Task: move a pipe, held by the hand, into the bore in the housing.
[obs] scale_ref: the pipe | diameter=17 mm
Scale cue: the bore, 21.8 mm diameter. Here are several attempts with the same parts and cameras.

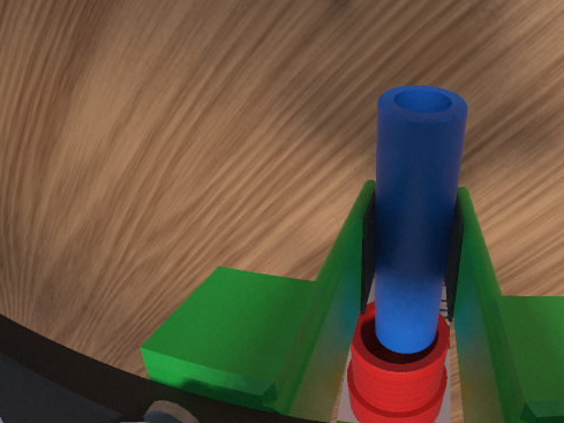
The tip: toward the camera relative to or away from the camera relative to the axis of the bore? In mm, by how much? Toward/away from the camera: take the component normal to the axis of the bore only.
Away, 1.0 mm

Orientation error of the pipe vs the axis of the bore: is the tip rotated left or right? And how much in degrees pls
0.0°

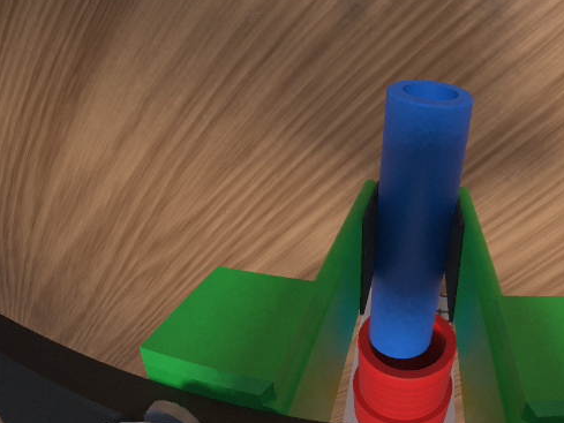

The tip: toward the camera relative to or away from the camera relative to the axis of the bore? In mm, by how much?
Toward, 1.3 mm

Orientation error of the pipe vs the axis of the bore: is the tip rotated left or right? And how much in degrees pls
Left, 1.6°

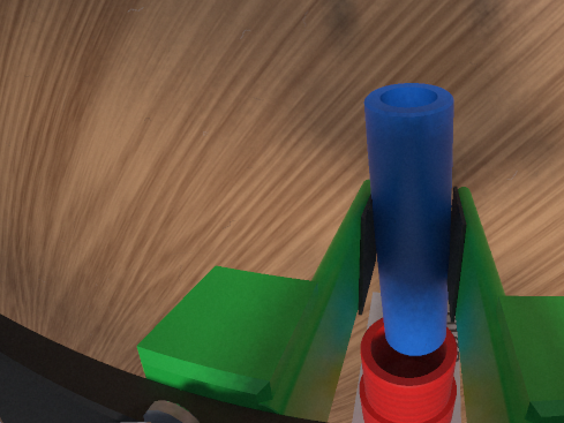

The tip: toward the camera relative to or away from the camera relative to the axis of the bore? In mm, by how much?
Away, 0.7 mm

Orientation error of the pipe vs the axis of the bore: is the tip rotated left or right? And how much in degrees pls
Right, 2.5°

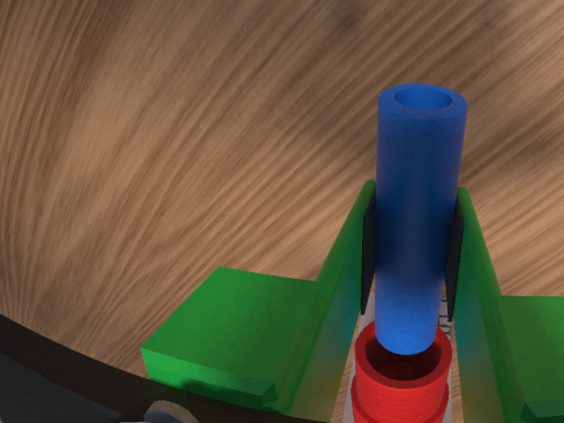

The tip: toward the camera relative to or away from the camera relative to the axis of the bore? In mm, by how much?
Away, 2.3 mm

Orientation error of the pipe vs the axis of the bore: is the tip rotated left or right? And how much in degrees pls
Right, 0.4°
